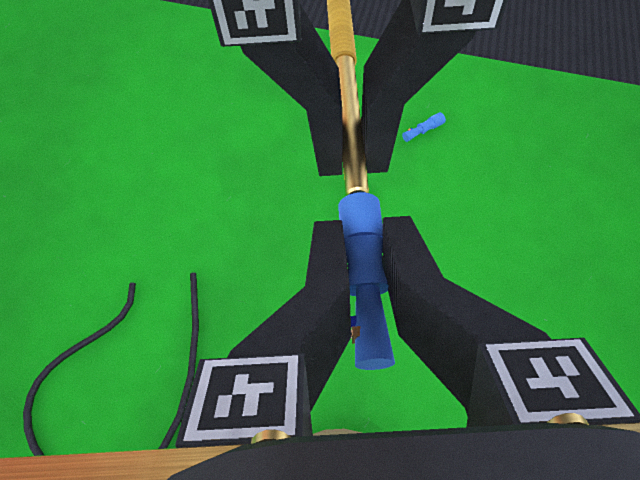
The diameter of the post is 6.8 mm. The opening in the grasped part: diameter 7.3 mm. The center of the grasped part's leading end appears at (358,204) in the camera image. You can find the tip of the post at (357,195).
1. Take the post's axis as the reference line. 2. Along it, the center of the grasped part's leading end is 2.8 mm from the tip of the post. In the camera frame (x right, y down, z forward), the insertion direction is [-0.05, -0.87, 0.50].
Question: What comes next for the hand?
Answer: It's lined up and straight, so guide it straight on.
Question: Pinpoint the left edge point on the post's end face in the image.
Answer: (347,196)
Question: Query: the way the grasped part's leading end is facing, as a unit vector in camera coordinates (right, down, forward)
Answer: [-0.05, -0.87, 0.49]
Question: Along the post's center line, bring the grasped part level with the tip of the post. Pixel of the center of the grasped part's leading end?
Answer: (358,195)
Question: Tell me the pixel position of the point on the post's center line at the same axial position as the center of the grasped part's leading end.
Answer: (358,204)
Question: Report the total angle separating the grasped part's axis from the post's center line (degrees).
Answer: 0
